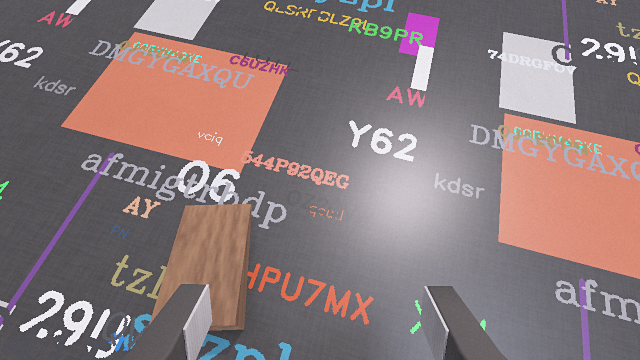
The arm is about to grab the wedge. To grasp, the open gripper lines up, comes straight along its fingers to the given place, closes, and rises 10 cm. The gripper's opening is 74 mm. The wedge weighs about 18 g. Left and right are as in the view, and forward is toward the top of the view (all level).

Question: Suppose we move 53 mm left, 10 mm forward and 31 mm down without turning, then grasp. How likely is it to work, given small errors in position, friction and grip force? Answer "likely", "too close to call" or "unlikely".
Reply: too close to call

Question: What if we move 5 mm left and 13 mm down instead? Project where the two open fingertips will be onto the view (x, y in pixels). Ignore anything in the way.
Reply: [206, 309] and [400, 310]

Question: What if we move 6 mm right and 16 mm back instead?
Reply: [222, 353] and [446, 355]
